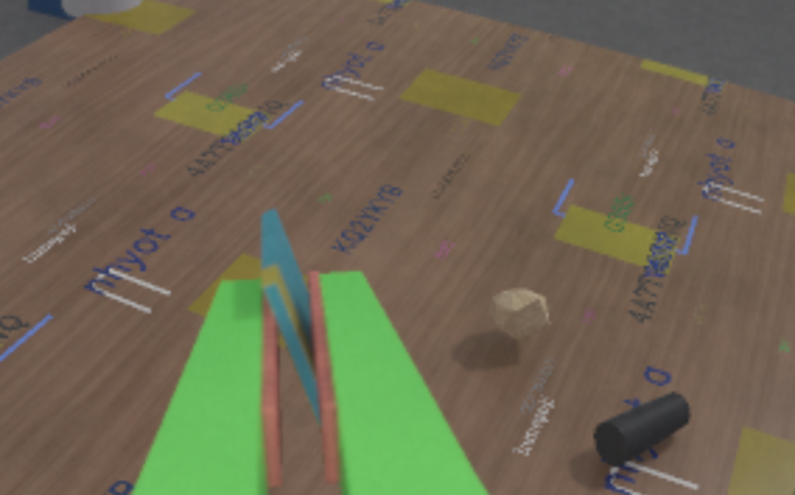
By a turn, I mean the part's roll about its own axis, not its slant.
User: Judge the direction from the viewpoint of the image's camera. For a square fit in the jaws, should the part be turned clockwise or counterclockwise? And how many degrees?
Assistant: clockwise, 16 deg
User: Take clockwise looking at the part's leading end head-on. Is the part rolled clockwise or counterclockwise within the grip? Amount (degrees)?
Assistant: clockwise, 16 deg
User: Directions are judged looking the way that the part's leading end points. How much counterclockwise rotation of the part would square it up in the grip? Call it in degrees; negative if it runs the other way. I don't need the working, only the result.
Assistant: -16
